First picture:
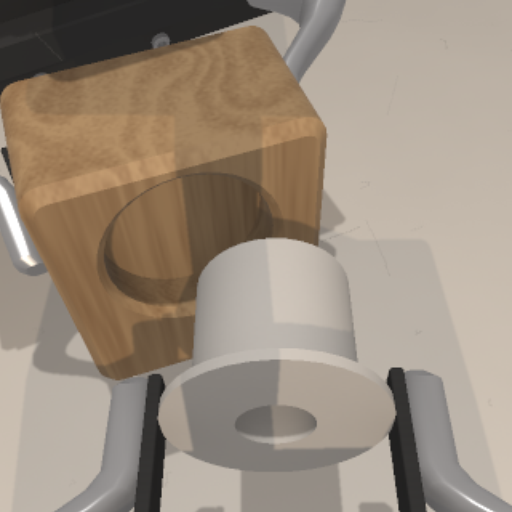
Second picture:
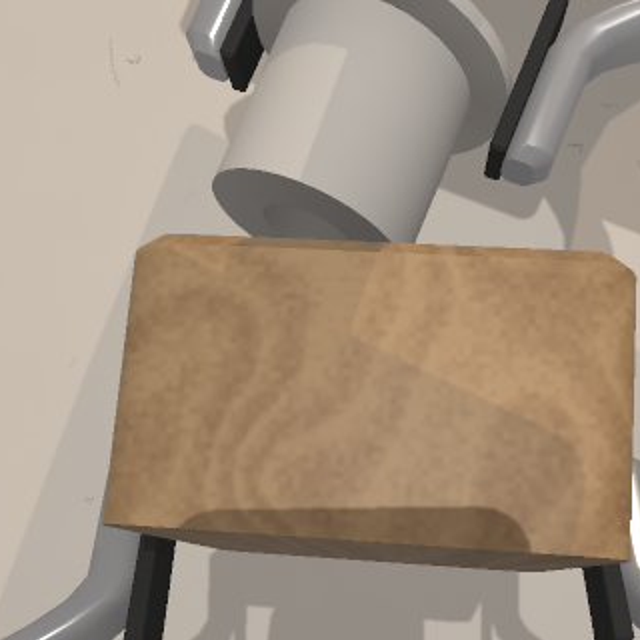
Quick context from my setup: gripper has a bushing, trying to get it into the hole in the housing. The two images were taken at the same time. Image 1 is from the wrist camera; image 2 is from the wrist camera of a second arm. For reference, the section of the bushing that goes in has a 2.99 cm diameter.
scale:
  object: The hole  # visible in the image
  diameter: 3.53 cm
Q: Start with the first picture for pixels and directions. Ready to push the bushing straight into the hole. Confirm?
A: No. Tilt the bushing's back end 18 deg right and 5 deg away from the camera, pivoting on its leading end. Shift the bushing 11.5 mm left and 5.4 mm toward the camera. Then slide it straight in.
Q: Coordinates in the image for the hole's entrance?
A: (193, 254)
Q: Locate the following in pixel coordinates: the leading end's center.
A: (272, 293)
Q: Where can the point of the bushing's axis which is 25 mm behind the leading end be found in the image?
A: (275, 403)
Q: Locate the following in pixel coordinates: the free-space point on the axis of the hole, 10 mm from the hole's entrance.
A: (207, 290)
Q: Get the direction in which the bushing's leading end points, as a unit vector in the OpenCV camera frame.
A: [0.01, -0.85, 0.52]
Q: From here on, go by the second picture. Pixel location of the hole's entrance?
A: (386, 311)
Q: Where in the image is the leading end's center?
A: (308, 232)
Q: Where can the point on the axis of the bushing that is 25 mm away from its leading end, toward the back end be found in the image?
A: (372, 82)
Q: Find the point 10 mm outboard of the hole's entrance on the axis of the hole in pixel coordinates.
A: (391, 243)
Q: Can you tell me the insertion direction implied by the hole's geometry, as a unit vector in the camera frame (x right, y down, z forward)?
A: [-0.07, 0.99, -0.14]
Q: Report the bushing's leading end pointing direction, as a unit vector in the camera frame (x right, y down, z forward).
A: [-0.38, 0.92, -0.09]
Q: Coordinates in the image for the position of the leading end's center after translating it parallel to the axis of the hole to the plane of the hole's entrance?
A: (300, 315)
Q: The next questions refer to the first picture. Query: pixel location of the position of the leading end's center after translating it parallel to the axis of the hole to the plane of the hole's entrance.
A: (252, 248)
